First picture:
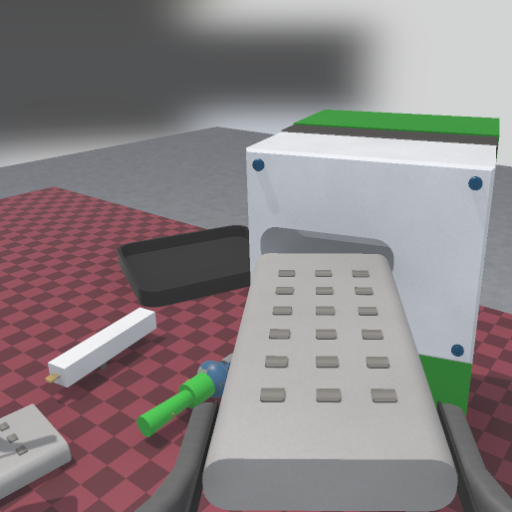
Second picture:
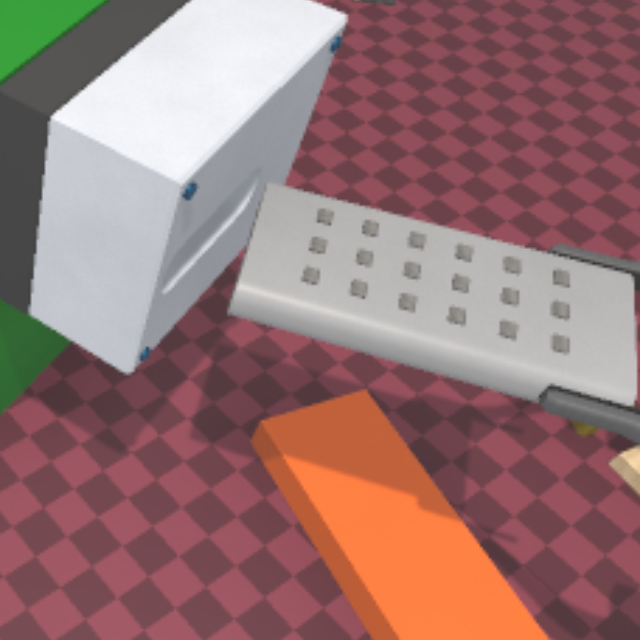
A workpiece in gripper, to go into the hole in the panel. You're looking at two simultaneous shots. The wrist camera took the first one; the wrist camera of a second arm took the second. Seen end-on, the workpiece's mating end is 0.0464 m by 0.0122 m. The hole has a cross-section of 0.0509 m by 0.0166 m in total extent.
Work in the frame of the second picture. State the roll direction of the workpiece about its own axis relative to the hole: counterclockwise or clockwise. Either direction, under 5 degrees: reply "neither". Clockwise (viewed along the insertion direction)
neither
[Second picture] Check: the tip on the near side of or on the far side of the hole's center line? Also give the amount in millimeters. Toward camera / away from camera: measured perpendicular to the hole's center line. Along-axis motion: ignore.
Far side, 2.7 mm
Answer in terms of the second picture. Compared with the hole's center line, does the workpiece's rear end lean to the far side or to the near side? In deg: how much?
Far side, 13.2 degrees
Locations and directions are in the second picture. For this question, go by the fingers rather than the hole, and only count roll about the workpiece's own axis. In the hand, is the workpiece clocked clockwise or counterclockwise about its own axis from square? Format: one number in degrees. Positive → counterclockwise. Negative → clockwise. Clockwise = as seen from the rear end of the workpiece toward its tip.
0.0
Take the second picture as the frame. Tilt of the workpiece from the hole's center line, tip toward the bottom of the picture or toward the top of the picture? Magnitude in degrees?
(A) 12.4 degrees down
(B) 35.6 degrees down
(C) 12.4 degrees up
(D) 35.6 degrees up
A
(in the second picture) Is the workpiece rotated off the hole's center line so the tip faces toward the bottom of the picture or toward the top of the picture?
Down
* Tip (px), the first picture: [322, 269]
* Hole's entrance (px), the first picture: [324, 254]
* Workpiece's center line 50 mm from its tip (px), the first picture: [325, 349]
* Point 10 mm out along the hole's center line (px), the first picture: [316, 264]
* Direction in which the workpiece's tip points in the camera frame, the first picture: [0.00, -0.32, 0.95]
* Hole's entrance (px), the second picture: [212, 229]
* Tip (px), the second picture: [247, 245]
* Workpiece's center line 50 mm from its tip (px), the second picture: [438, 297]
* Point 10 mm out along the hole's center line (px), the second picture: [244, 246]
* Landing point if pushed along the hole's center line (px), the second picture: [215, 228]
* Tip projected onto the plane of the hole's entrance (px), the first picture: [330, 258]
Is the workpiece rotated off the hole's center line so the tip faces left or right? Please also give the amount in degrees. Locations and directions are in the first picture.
Left, 18.1 degrees
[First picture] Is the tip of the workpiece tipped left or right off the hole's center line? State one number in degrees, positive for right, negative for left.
-18.1
